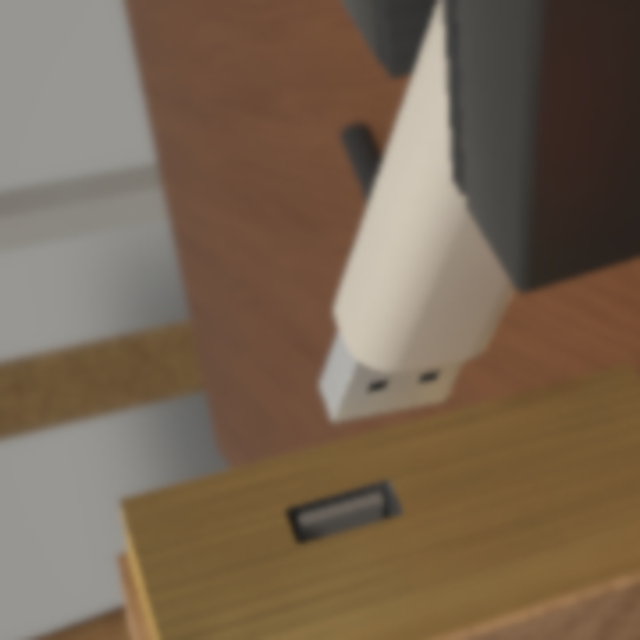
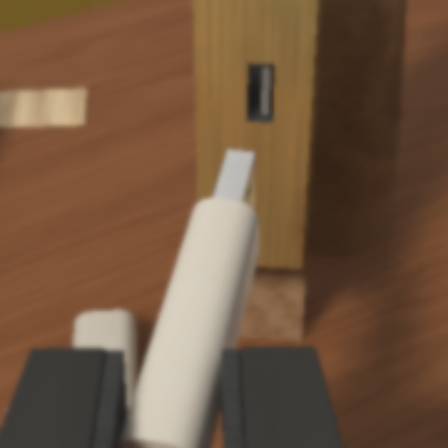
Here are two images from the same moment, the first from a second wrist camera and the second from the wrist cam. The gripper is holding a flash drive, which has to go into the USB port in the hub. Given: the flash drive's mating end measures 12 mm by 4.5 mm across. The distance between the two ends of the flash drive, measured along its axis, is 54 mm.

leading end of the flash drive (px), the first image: [382, 393]
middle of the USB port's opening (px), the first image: [344, 511]
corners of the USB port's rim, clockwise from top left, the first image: [283, 508], [389, 478], [404, 514], [297, 545]
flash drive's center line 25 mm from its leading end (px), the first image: [449, 236]
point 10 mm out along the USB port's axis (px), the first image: [347, 461]
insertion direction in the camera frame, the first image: [-0.14, 0.64, 0.75]
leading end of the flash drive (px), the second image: [241, 177]
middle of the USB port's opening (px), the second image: [260, 93]
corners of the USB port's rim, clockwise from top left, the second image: [247, 62], [275, 63], [273, 123], [246, 121]
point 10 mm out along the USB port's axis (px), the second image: [257, 122]
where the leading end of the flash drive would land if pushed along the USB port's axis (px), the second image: [250, 104]
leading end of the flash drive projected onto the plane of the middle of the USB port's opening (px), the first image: [370, 519]

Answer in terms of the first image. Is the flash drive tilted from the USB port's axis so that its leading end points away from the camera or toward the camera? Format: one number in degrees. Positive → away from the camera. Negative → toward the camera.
3

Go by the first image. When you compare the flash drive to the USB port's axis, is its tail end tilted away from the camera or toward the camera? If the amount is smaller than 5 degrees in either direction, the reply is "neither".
neither

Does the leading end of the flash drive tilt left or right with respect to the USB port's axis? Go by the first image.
left

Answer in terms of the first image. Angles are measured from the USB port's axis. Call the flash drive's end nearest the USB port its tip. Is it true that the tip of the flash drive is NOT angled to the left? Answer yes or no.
no
